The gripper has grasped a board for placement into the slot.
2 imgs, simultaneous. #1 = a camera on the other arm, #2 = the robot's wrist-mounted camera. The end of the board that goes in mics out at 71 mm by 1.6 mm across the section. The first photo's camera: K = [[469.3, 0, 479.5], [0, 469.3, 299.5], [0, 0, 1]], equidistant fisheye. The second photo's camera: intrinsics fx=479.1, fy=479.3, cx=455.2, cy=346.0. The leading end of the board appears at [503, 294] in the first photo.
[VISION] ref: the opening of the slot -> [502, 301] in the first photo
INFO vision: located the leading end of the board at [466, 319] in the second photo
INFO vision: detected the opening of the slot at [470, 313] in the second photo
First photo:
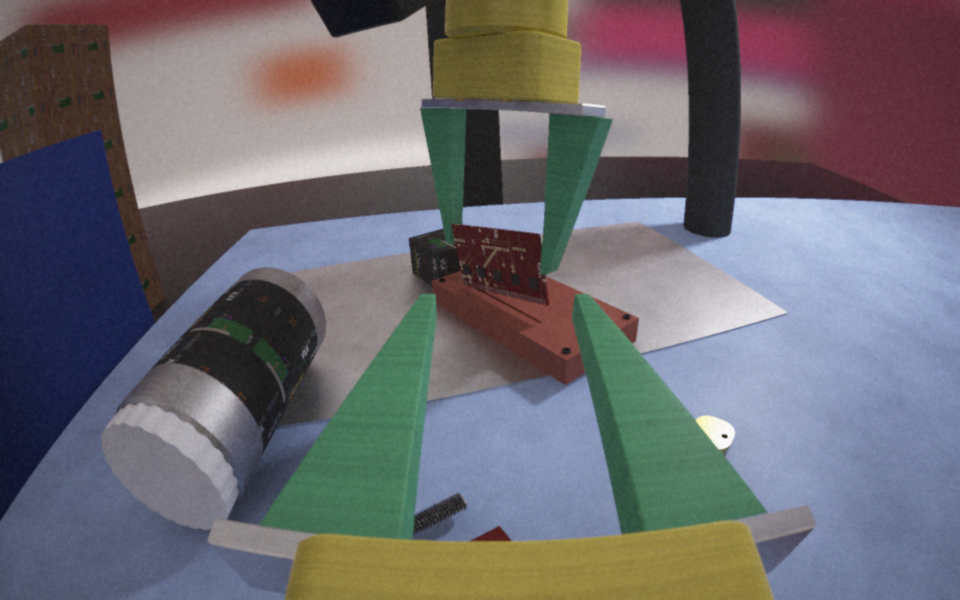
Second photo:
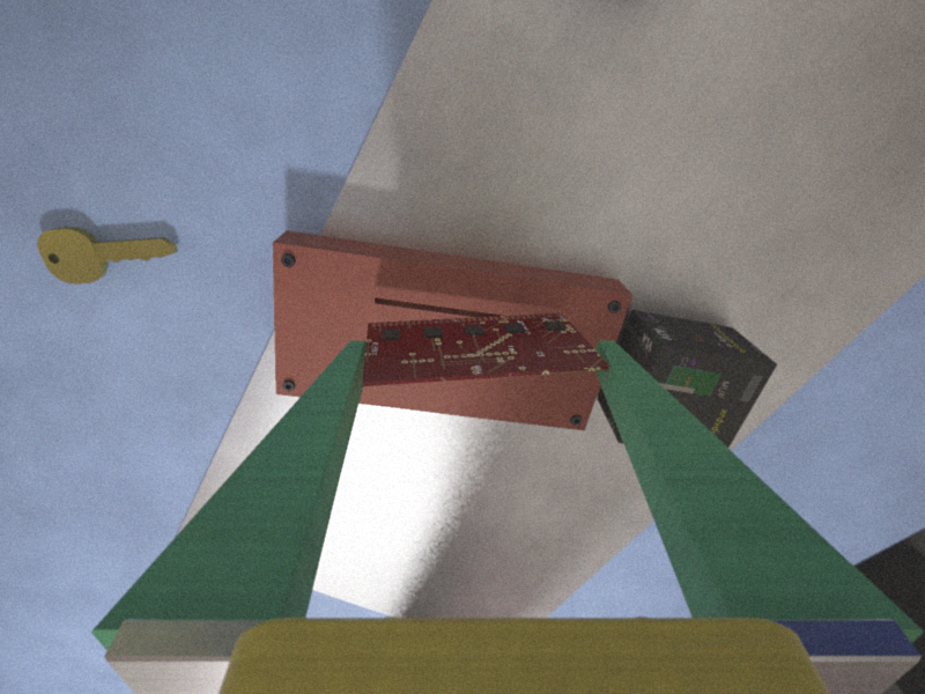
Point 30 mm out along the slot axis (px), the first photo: [500, 258]
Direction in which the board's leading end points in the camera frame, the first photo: [0.17, 0.89, 0.43]
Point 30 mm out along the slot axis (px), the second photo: [474, 352]
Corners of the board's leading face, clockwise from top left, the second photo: [372, 322], [557, 312], [556, 316], [372, 326]
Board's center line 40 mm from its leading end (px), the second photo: [487, 369]
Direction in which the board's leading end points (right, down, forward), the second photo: [-0.13, -0.41, 0.90]
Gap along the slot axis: 5.7 mm
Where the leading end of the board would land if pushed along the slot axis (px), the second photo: [466, 313]
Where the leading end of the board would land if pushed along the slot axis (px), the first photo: [503, 302]
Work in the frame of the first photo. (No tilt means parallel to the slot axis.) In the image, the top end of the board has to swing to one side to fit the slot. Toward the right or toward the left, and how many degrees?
Toward the right, 7°
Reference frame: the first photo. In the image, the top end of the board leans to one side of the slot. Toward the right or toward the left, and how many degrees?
Toward the left, 7°
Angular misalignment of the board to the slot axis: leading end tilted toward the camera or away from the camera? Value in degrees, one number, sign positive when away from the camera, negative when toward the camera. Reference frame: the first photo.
-2
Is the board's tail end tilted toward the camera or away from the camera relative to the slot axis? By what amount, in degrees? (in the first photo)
Away, 2°
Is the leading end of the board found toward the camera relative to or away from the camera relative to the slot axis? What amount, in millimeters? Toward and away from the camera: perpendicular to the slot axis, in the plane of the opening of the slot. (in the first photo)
Toward, 1.3 mm
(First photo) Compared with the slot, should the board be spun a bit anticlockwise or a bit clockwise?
clockwise
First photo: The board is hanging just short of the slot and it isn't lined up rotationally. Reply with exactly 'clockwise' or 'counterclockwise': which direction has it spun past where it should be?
counterclockwise
